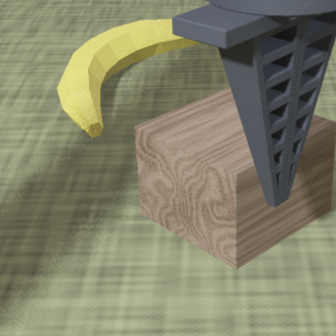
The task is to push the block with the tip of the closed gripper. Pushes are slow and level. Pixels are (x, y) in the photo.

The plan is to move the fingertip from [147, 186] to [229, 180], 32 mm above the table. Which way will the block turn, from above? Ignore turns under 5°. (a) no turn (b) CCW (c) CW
b
